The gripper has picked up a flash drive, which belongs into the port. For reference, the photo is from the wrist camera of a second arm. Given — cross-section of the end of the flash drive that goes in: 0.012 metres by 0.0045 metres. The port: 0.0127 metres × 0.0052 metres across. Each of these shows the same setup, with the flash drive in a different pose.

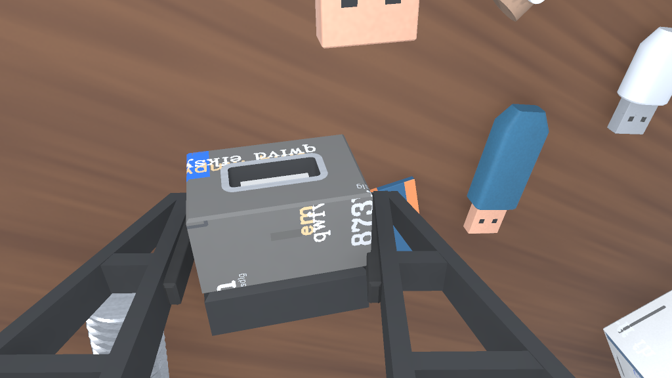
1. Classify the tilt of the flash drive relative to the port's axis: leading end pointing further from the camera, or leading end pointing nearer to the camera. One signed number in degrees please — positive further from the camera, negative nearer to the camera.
0
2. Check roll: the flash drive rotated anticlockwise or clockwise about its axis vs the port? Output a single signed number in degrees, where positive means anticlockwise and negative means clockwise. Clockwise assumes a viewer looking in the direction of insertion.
-1
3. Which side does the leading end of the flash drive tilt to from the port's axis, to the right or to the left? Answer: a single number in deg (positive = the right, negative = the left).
0
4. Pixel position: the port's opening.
[273, 171]
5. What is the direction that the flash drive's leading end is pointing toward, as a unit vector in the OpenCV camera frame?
[0.01, 0.81, 0.58]

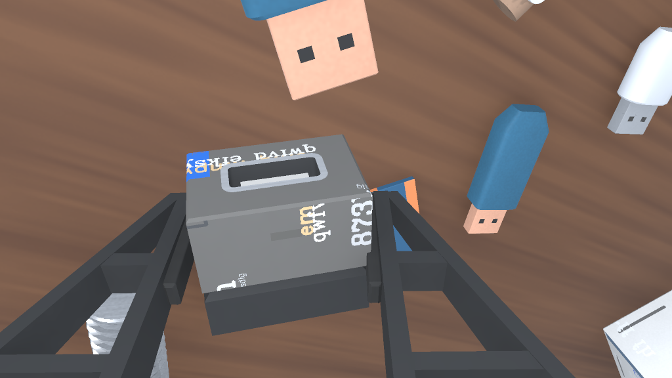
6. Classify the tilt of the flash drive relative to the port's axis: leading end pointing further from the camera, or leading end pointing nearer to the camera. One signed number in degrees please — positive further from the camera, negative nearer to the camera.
+1
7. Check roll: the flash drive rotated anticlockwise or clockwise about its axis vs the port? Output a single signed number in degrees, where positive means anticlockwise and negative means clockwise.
0
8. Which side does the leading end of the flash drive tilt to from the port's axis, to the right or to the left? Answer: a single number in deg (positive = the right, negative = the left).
+12
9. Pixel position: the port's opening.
[273, 171]
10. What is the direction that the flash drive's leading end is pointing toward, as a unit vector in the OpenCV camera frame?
[0.23, 0.76, 0.60]
